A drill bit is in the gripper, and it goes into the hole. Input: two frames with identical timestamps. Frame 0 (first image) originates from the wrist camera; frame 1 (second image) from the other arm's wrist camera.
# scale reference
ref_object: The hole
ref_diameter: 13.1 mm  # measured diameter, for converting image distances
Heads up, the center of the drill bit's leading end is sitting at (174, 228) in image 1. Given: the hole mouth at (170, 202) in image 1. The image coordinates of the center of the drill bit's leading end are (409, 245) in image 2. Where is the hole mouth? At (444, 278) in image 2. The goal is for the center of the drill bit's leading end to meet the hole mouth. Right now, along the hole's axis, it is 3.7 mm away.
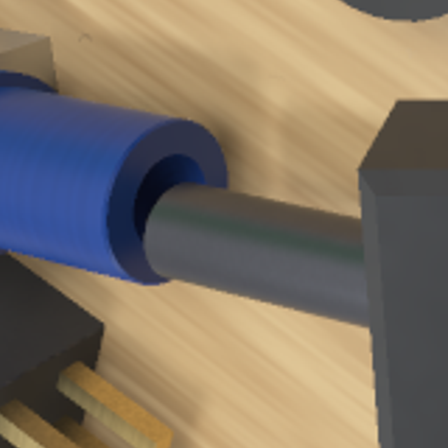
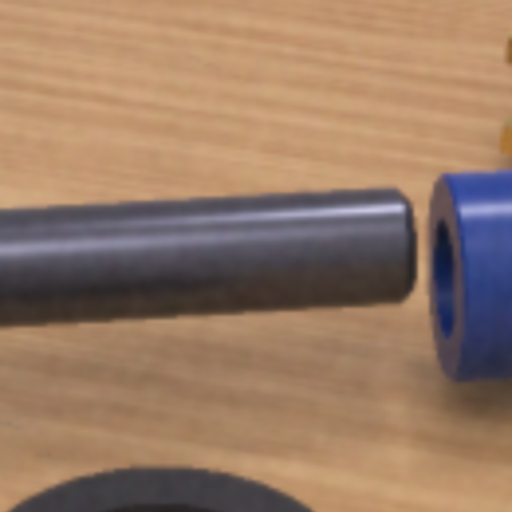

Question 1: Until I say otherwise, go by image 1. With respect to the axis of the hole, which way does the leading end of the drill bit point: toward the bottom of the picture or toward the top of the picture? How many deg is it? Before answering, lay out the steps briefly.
Leading end at (174, 228)
20 mm back along its center line: (296, 256)
If it were straight, that would be at (296, 256)
The difference has a component of 0.0 px toward the top of the picture
At about 8.19 px/mm, that's 0.0 / 8.19 = 0.0 mm
Its rear end leans asin(0.0 / 20) = 0° that way
Answer: 0°

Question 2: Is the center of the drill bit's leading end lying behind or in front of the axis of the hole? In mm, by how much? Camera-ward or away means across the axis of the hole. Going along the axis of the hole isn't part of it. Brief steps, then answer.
Image 1: leading end at (174, 228), hole at (170, 202)
Image 2: leading end at (409, 245), hole at (444, 278)
Let g be the gap along the axis, d the offset away from image 1's camera, and s the offset downward in image 1
s ≈ 3.2 mm
In image 1 it looks 1.3 mm out along the axis: 0.74 g + 0.67 d - 0.01 s = 1.3
In image 2 it looks 3.6 mm out along the axis: 0.98 g + 0.16 d + 0.08 s = 3.6
Solving: g = 3.8 mm, d = -2.2 mm
Answer: In front, 2.2 mm

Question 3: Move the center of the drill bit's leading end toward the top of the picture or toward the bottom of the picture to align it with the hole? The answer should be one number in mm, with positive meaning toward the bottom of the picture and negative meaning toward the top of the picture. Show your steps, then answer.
Leading end at (174, 228), hole at (170, 202)
Gap along the axis ≈ 3.7 mm
Pushed straight in, it lands at (152, 223)
Its miss has a component of 24.4 px toward the bottom of the picture
Scale that way ≈ 7.7 px/mm
Offset = 24.4 / 7.7 = 3.2 mm
Answer: -3.2

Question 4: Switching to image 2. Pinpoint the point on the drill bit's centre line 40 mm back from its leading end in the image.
(40, 266)

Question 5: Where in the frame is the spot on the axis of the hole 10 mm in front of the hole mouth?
(353, 283)

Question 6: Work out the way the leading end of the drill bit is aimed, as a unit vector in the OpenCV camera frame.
[0.99, -0.07, 0.11]

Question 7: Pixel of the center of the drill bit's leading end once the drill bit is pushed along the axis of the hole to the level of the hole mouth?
(443, 243)
